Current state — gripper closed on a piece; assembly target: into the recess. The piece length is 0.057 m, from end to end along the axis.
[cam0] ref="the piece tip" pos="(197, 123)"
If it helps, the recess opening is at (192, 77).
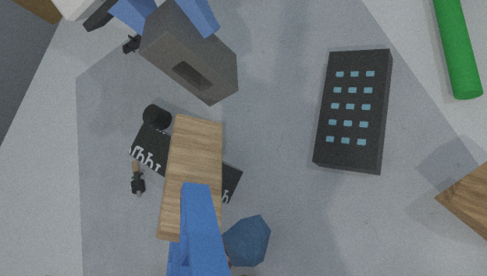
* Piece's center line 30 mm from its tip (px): (193, 175)
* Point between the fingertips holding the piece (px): (190, 196)
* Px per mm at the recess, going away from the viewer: 1.4
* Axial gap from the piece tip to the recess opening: 27 mm
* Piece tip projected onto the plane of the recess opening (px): (199, 82)
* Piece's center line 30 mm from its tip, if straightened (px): (195, 180)
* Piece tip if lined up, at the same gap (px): (190, 118)

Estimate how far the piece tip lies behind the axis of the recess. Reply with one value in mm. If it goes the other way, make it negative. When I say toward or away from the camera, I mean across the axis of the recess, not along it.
4

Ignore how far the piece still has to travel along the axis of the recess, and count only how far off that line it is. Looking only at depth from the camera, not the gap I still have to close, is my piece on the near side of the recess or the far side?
It's on the far side.

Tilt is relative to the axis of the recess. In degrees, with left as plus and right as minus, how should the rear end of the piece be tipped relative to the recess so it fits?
-2°

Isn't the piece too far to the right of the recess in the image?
Yes

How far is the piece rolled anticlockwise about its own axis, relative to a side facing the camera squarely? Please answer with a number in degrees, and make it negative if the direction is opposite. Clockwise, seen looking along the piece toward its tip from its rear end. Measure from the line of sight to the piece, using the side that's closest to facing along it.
-11

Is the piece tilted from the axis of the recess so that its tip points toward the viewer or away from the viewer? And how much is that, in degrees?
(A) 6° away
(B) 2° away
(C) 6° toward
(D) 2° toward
A

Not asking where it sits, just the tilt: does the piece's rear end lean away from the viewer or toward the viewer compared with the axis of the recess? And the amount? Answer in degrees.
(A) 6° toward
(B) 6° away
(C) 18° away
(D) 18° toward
A

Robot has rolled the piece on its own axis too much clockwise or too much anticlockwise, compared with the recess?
anticlockwise

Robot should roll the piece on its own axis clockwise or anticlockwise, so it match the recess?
clockwise
